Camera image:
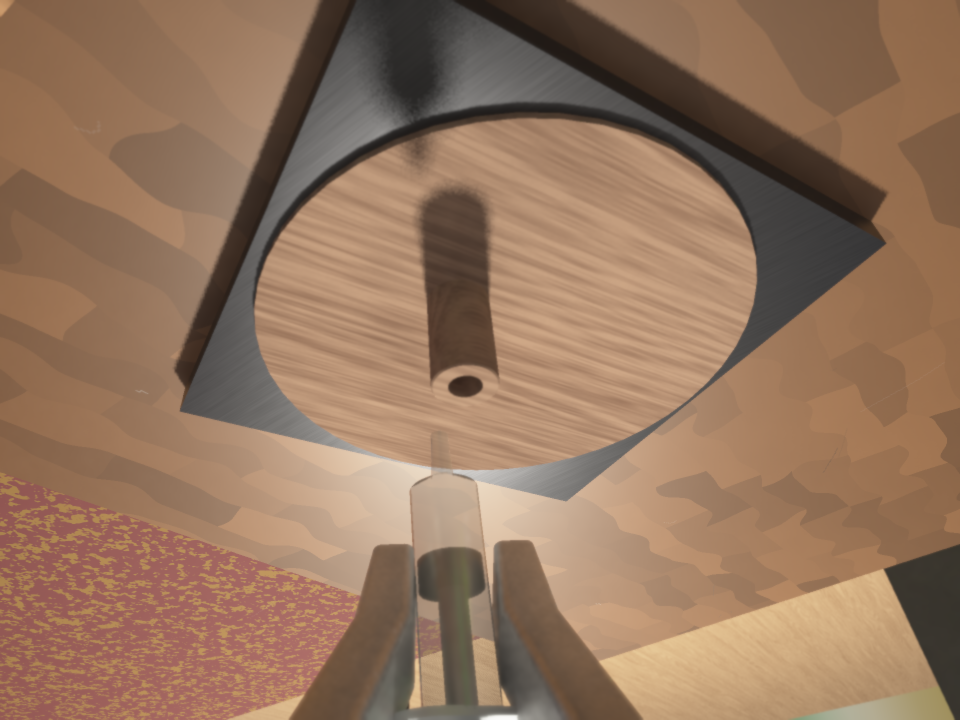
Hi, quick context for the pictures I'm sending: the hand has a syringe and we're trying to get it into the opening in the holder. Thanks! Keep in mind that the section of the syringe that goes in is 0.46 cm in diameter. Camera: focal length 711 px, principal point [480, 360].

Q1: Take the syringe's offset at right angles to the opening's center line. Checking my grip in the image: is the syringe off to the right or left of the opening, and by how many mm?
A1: Left, 7 mm
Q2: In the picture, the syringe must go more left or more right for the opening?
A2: More right
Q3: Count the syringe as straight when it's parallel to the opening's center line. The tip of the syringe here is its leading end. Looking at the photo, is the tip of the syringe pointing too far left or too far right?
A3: It's pointing too far left.
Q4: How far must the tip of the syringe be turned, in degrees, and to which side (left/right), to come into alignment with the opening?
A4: 2 degrees, right
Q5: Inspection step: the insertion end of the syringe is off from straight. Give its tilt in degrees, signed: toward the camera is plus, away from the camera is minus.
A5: 3°
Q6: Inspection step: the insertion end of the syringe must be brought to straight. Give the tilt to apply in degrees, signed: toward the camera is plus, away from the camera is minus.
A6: -3°
